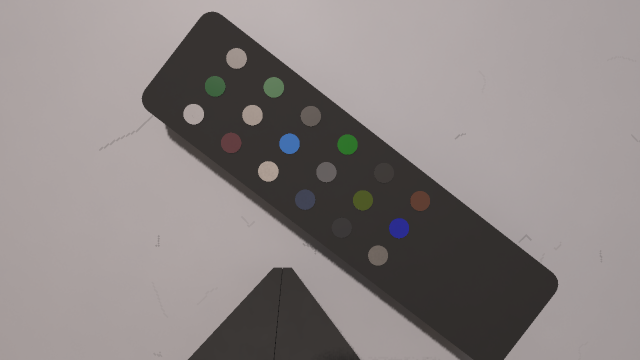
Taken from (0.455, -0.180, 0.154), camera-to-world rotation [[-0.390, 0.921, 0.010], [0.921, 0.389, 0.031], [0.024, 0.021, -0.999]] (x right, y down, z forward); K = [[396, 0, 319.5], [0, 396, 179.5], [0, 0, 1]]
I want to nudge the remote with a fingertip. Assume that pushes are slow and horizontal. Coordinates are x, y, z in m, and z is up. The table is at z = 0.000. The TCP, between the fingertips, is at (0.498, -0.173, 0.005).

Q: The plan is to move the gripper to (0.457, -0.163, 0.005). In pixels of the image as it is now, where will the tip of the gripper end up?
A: (349, 191)

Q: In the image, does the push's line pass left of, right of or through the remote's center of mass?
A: Through it

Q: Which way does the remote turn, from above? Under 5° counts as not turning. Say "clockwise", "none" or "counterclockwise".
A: none

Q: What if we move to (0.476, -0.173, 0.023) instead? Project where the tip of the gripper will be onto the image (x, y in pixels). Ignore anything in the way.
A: (305, 237)

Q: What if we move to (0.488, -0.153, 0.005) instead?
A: (341, 278)

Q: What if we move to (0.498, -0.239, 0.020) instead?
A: (96, 220)

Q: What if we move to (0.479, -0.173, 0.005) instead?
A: (303, 236)
